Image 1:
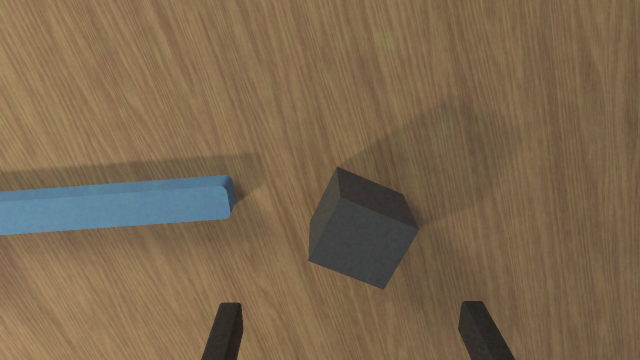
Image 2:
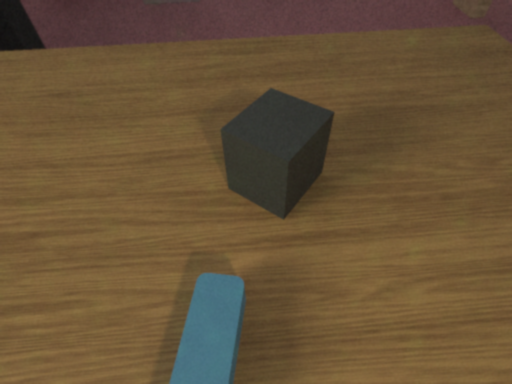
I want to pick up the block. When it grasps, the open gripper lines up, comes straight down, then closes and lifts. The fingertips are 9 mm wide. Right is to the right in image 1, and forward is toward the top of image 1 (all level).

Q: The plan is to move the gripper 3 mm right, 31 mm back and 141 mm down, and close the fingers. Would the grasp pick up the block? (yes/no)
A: no
